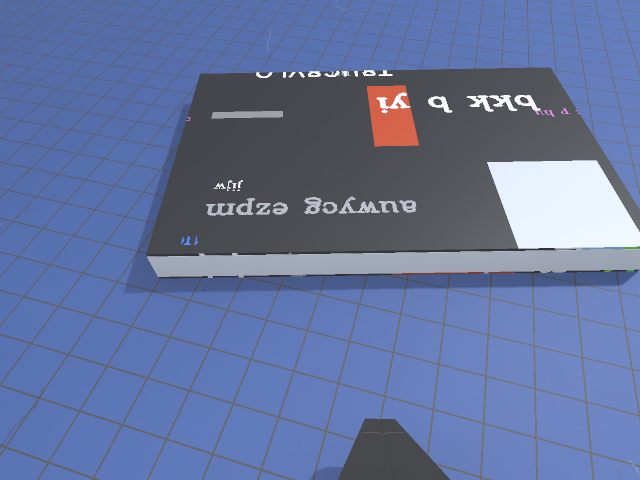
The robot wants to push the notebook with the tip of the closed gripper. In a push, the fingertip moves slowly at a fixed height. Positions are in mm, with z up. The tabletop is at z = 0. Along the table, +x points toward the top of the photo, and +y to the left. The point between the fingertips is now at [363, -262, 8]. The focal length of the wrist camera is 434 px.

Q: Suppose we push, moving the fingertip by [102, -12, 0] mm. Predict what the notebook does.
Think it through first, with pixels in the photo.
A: The push goes from [377, 446] to [387, 129].
In the photo, it goes mostly up.
The center of mass is at [384, 156]. Projected to the push's height, it's at [385, 152].
The push's line passes through the center of mass.
Pushing up, through the center of mass, slides it with almost no turn.
Answer: It slides along with almost no turn.
